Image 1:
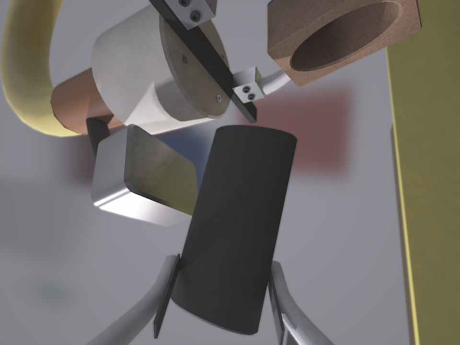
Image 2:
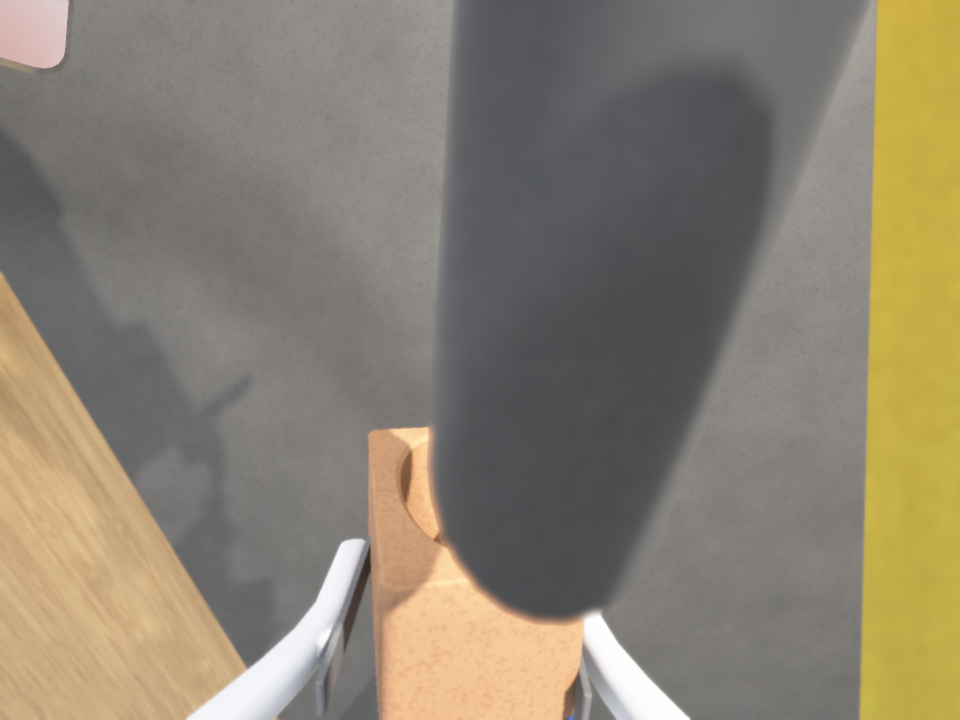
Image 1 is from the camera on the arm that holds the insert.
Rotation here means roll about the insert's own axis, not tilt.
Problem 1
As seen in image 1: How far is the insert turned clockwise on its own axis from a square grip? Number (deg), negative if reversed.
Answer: -23
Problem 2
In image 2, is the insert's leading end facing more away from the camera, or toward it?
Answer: Away
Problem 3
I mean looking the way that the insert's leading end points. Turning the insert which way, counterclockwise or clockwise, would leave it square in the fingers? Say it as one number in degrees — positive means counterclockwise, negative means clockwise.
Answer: -23
